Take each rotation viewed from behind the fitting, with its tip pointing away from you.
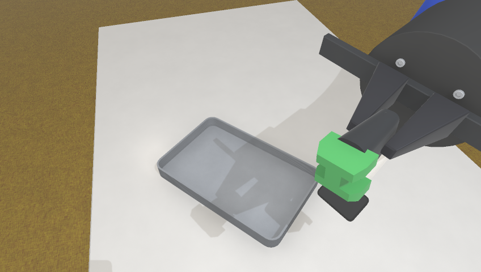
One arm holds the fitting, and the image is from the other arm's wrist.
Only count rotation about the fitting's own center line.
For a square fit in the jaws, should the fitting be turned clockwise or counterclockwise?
Counterclockwise
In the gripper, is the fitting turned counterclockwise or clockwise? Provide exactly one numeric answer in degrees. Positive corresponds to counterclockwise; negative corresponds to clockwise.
-13
